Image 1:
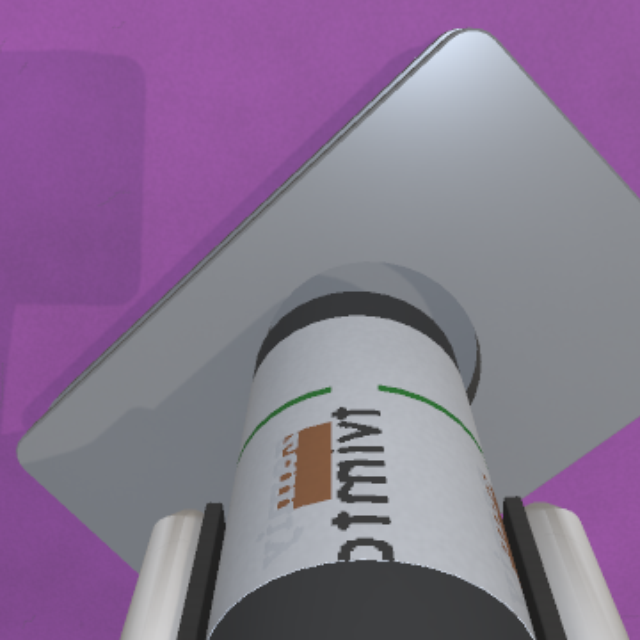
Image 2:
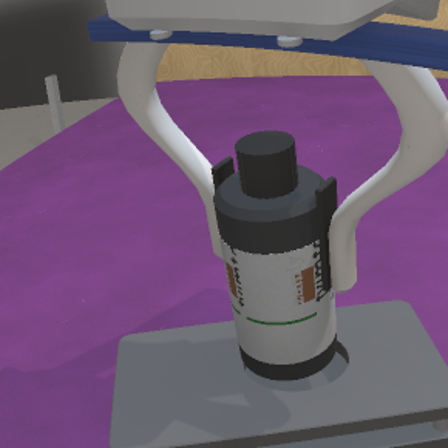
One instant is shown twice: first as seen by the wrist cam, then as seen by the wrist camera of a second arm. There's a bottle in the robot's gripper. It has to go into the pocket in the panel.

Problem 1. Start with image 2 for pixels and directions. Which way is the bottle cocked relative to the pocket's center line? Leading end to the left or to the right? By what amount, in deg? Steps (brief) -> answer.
Leading end at [289, 351]
50 mm back along its center line: [272, 209]
If it were straight, that would be at [278, 197]
The difference has a component of 6.7 px to the left
At about 3.79 px/mm, that's 6.7 / 3.79 = 1.8 mm
Its back end leans asin(1.8 / 50) = 2° that way, so its leading end points to the right
So: 2 deg right
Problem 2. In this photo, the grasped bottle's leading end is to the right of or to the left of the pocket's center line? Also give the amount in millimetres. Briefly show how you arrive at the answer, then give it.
Leading end at [289, 351], pocket at [296, 359]
Gap along the axis ≈ 2.3 mm
Pushed straight in, it lands at [289, 357]
Its miss has a component of 6.5 px to the left
Scale that way ≈ 3.26 px/mm
Offset = 6.5 / 3.26 = 2.0 mm
So: 2.0 mm left
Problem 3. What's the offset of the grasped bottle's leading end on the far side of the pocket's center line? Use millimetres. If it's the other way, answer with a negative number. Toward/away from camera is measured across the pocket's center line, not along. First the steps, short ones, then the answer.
Image 2: leading end at [289, 351], pocket at [296, 359]
Image 1: leading end at [355, 372], pocket at [370, 364]
Let g be the gap along the axis, d the offset away from image 2's camera, and s the offset to the right in image 2
s ≈ -2.0 mm
In image 2 it looks 2.5 mm out along the axis: 0.82 g + 0.57 d = 2.5
In image 1 it looks 1.3 mm out along the axis: 0.45 g - 0.72 d - 0.53 s = 1.3
Solving: g = 2.3 mm, d = 1.1 mm
So: +1.1
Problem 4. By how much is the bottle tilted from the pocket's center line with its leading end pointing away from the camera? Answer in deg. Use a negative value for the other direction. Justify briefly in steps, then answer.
Leading end at [289, 351]
50 mm back along its center line: [272, 209]
If it were straight, that would be at [278, 197]
The difference has a component of 10.0 px nearer to the camera
At about 1.37 px/mm, that's 10.0 / 1.37 = 7.3 mm
Its back end leans asin(7.3 / 50) = 8° that way, so its leading end points further from the camera
So: +8
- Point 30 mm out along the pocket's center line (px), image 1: [368, 489]
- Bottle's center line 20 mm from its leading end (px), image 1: [359, 469]
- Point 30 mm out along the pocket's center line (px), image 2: [290, 272]
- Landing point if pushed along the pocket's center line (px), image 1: [355, 365]
